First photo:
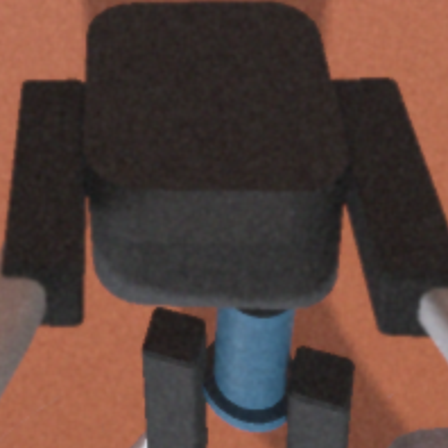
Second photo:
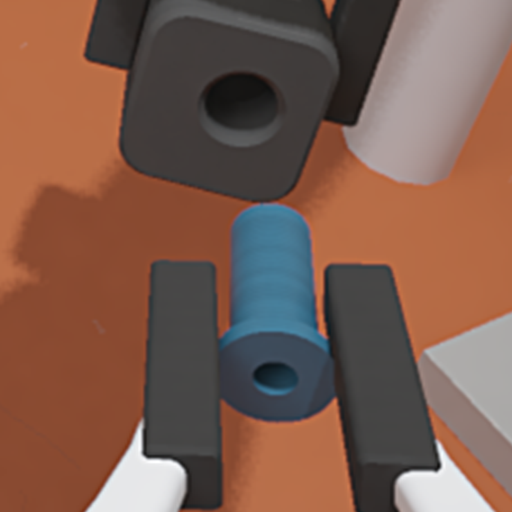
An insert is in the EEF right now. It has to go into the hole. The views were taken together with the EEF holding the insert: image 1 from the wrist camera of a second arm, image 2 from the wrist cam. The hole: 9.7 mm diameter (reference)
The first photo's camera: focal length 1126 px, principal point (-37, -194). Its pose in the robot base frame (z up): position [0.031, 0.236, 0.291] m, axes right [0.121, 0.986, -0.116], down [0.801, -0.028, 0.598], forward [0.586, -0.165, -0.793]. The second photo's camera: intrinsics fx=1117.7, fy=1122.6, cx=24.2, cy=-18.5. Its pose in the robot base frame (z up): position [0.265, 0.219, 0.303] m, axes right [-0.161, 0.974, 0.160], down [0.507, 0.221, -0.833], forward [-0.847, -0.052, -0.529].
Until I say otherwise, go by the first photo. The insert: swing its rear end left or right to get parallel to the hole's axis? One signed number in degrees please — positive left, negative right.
-1.4
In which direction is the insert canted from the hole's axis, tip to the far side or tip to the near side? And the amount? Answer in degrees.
near side, 2.7°
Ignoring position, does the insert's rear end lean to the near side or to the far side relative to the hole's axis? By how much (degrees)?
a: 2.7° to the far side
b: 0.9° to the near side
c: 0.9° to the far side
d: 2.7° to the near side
a
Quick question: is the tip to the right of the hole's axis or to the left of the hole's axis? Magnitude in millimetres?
right, 4 mm
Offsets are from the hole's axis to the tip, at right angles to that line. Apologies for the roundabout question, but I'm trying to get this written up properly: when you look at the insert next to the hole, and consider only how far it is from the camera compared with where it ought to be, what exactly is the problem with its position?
It's too far from the camera
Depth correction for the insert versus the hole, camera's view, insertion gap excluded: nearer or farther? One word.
nearer
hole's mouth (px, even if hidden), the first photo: (225, 213)
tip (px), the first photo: (257, 282)
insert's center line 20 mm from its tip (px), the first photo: (250, 374)
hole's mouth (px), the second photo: (241, 109)
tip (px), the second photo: (270, 235)
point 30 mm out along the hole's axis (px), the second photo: (250, 253)
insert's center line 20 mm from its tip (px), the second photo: (274, 362)
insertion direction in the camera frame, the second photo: [0.14, -0.42, 0.90]
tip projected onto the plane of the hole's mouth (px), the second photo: (262, 149)
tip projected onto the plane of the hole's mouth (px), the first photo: (261, 176)
